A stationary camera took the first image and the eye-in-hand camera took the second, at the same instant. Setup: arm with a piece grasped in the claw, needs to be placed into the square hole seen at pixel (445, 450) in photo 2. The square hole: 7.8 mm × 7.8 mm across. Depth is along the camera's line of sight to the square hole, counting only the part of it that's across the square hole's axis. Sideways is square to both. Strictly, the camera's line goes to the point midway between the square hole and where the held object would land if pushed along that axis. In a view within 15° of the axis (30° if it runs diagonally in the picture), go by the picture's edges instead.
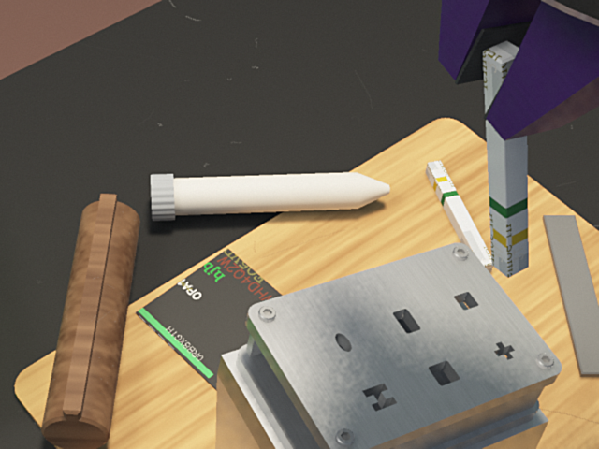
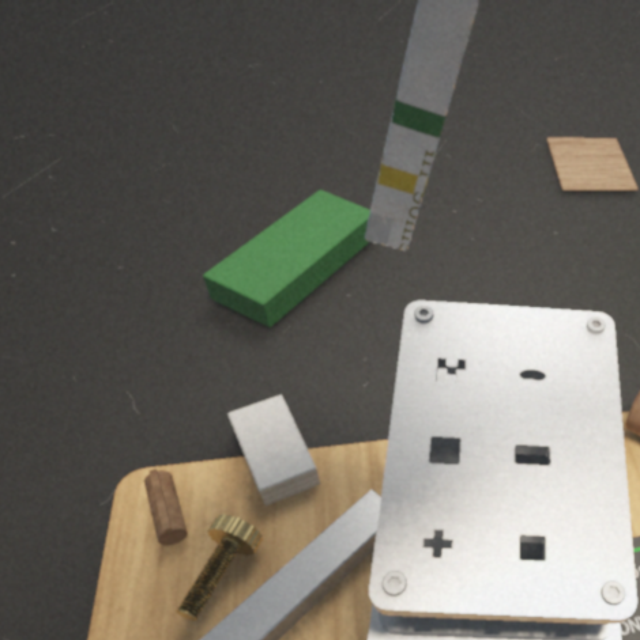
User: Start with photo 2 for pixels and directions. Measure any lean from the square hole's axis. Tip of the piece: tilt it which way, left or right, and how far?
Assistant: 17° to the right
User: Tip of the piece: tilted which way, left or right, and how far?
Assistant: 17° to the left
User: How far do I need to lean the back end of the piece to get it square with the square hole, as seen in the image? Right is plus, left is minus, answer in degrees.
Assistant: -17°
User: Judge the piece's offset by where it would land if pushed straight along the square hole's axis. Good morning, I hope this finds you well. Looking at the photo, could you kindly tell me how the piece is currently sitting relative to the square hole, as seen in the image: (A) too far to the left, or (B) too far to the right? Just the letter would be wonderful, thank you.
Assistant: A
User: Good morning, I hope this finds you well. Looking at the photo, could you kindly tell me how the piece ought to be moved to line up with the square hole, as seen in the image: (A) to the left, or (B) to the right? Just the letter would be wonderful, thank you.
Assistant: B
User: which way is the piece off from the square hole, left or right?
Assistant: left
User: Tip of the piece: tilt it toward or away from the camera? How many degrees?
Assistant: Away, 11°
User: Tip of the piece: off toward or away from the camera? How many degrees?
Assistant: Toward, 11°
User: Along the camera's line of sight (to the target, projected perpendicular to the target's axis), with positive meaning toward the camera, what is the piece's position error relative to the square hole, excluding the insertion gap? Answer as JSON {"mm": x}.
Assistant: {"mm": -9}
